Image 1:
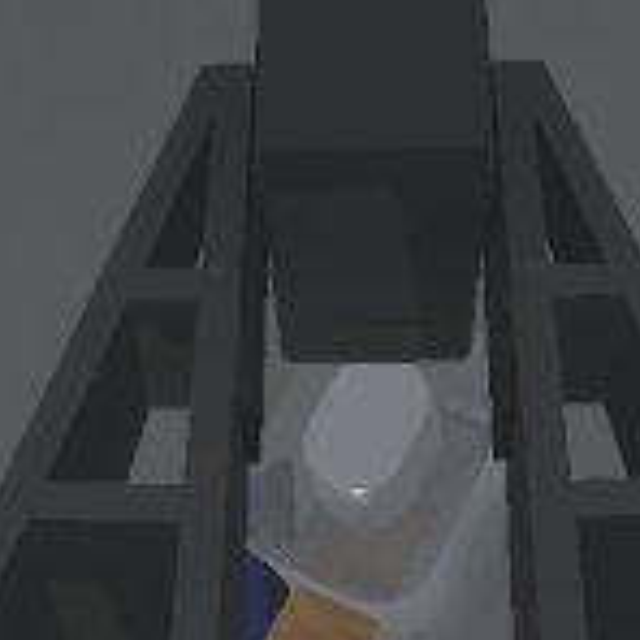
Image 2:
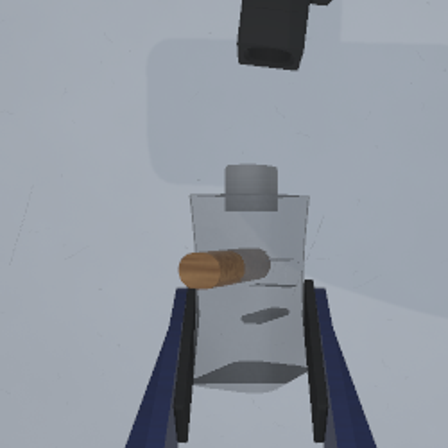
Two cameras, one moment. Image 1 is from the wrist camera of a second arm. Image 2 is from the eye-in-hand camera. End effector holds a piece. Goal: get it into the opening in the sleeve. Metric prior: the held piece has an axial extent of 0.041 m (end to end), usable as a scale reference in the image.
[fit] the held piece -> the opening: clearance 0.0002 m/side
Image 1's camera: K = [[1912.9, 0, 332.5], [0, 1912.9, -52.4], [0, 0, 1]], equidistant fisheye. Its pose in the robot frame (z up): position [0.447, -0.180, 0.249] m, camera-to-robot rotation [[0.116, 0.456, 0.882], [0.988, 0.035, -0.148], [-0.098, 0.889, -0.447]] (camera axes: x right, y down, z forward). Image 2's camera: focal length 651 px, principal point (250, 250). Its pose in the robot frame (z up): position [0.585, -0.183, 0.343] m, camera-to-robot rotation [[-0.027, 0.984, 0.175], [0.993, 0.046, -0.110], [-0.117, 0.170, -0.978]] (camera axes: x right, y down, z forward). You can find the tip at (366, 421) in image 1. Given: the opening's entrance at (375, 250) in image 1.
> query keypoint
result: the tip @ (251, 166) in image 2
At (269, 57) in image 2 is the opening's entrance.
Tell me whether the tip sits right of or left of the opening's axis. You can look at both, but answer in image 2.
left
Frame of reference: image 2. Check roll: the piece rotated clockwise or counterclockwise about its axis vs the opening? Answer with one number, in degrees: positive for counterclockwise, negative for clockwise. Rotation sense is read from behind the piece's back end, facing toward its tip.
27
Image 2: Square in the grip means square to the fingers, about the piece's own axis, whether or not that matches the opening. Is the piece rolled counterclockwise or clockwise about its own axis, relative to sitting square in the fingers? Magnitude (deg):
27° counterclockwise
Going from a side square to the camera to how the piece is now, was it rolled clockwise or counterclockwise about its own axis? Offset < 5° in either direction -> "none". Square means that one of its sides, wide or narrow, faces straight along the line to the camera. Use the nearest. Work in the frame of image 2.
counterclockwise
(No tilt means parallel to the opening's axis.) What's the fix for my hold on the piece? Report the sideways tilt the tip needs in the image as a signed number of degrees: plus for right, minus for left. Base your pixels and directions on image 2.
7°
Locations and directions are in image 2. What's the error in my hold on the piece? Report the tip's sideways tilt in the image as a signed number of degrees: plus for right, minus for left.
-7°
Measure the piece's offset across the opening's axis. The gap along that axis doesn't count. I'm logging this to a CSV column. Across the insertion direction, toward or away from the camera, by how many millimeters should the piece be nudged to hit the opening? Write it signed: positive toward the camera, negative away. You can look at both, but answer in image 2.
-3.9
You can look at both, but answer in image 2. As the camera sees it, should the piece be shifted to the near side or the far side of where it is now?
the far side
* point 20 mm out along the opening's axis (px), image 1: (376, 364)
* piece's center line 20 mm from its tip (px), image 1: (395, 499)
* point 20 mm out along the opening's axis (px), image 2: (257, 158)
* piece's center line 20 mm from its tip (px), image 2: (251, 269)
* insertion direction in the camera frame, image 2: [0.12, -0.99, -0.04]
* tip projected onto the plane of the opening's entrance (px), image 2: (265, 51)
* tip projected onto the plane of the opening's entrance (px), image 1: (363, 302)
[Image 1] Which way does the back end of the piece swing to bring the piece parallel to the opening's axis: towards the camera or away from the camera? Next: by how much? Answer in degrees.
1° towards
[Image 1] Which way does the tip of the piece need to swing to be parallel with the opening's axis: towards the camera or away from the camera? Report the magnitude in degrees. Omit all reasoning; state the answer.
1° away
